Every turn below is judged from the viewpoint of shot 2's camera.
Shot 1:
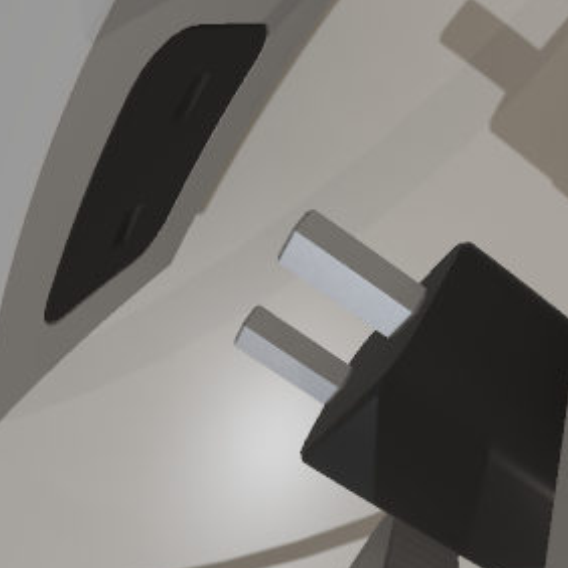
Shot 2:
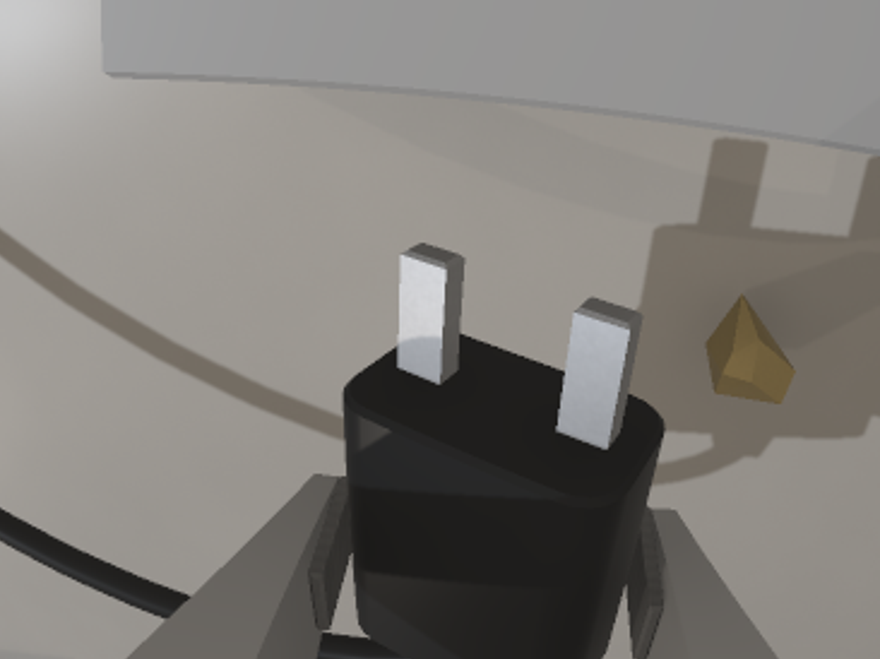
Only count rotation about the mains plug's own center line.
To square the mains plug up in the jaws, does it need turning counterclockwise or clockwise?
counterclockwise

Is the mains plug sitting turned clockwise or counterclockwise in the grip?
clockwise
